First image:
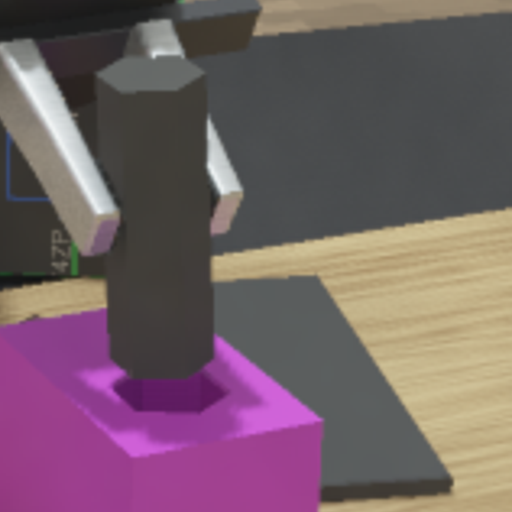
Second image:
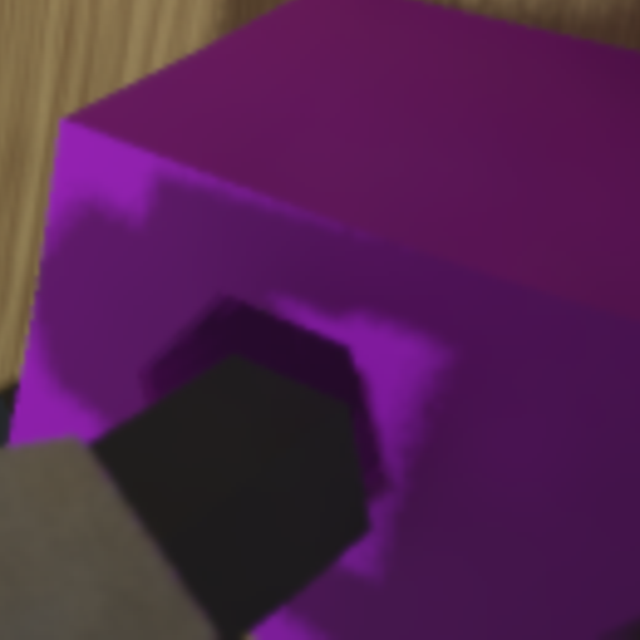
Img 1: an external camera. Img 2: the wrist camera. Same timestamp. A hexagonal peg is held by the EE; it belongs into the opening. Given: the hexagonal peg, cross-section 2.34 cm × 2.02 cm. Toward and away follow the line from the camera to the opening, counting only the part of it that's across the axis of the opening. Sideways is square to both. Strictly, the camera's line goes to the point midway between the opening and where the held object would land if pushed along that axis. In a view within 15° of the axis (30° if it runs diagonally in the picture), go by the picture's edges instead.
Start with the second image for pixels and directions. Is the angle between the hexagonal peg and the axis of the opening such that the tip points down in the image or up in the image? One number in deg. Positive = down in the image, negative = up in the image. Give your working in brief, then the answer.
Tip at (259, 477)
10 mm back along its center line: (189, 526)
If it were straight, that would be at (188, 533)
The difference has a component of 5.2 px up in the image
At about 11.44 px/mm, that's 5.2 / 11.44 = 0.5 mm
Its rear end leans asin(0.5 / 10) = 3° that way, so its tip points down in the image
Final answer: 3
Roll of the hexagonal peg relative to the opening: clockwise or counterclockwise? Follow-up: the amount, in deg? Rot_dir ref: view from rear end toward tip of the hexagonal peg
0°
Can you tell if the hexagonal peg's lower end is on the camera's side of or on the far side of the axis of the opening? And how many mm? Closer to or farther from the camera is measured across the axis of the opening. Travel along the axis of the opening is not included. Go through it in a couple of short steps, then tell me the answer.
The second image: tip at (259, 477), opening at (256, 427)
The first image: tip at (162, 358), opening at (169, 389)
Let g be the gap along the axis, d the offset away from the second image's camera, and s the offset downward in the second image
s ≈ 3.8 mm
In the second image it looks 2.3 mm out along the axis: 0.68 g + 0.73 d - 0.01 s = 2.3
In the first image it looks -1.8 mm across the axis (right is positive): 1.0 d + 0.04 s = -1.8
Solving: g = 5.5 mm, d = -2.0 mm
Final answer: Camera's side, 2.0 mm
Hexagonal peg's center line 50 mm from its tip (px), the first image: (153, 149)
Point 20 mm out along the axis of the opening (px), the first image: (171, 305)
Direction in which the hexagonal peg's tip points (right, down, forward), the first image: [0.08, 0.92, 0.38]
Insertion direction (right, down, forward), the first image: [0.02, 0.94, 0.35]
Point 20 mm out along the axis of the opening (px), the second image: (113, 535)
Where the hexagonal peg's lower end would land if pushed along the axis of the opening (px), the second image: (294, 446)
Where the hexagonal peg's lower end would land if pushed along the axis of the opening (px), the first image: (161, 381)
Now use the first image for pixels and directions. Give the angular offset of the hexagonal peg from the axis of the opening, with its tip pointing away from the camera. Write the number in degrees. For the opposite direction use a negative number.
2
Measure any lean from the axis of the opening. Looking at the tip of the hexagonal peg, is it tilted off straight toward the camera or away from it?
Away
